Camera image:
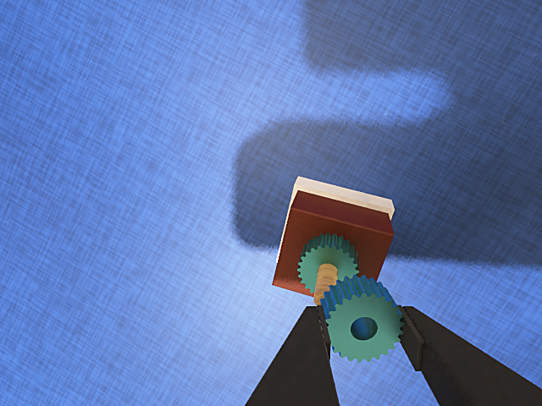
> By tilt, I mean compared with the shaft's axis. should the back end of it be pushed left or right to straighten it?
left
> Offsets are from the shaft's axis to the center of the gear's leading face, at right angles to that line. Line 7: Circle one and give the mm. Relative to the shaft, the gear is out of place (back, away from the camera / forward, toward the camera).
Forward, toward the camera, 0.9 mm
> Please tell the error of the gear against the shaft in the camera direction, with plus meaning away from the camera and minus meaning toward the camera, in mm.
-0.9 mm
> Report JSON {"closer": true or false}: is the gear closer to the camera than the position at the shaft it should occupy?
{"closer": true}
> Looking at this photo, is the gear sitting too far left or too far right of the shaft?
It's sitting too far right.
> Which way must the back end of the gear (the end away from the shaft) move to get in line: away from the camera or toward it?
Away from the camera
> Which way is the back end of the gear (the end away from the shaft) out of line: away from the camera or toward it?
Toward it
